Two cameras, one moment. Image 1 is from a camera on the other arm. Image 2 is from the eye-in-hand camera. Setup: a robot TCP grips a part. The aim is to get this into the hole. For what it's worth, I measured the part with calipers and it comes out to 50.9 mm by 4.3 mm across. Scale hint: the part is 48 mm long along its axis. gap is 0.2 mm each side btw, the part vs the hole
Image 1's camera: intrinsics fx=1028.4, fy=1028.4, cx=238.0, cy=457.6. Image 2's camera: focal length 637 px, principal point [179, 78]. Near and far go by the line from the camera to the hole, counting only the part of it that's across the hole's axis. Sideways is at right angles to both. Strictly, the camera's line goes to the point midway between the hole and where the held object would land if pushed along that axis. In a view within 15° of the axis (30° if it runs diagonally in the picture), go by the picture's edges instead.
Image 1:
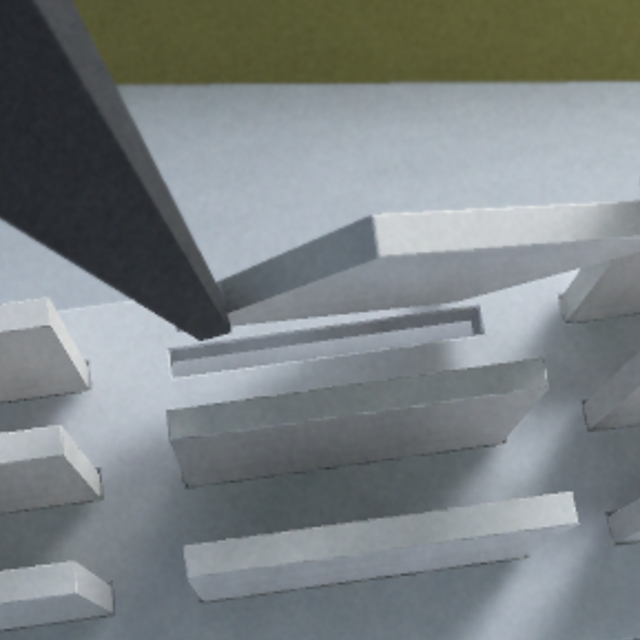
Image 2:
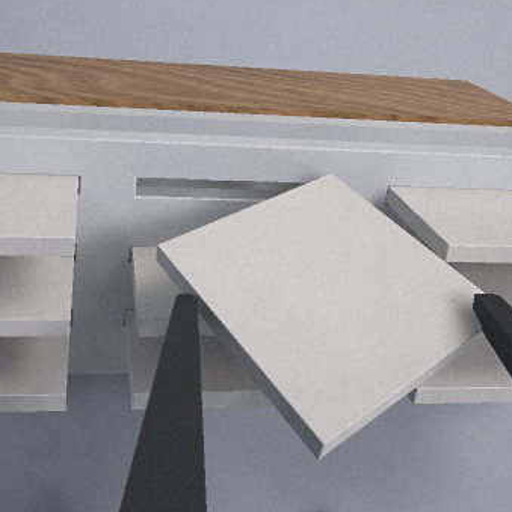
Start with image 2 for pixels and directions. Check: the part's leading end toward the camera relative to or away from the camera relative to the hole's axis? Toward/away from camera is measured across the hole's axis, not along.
toward
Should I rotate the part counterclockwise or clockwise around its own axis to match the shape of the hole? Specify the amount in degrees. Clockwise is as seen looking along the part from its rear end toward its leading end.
clockwise, 5 degrees
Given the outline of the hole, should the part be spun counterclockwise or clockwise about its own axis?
clockwise
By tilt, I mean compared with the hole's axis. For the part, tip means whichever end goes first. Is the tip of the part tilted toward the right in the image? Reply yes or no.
no
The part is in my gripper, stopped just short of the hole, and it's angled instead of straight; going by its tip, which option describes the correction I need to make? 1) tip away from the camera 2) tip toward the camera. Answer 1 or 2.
1
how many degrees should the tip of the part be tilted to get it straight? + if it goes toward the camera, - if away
-27°
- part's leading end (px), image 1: [324, 302]
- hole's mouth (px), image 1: [325, 342]
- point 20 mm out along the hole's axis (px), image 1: [332, 295]
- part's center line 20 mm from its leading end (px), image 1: [406, 275]
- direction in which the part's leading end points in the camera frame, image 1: [-0.47, 0.05, 0.88]
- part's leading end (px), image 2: [250, 212]
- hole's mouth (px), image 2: [238, 190]
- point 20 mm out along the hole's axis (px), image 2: [258, 230]
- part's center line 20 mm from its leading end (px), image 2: [312, 271]
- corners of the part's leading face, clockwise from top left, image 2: [157, 244], [331, 172], [327, 186], [155, 259]
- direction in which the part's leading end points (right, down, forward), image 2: [-0.56, -0.46, 0.69]
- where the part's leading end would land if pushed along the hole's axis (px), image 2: [237, 185]
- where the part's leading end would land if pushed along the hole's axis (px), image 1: [320, 335]
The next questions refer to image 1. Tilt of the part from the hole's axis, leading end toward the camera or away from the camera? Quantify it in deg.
away, 6 degrees
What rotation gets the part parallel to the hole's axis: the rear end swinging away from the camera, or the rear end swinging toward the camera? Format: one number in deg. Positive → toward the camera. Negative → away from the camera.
-6
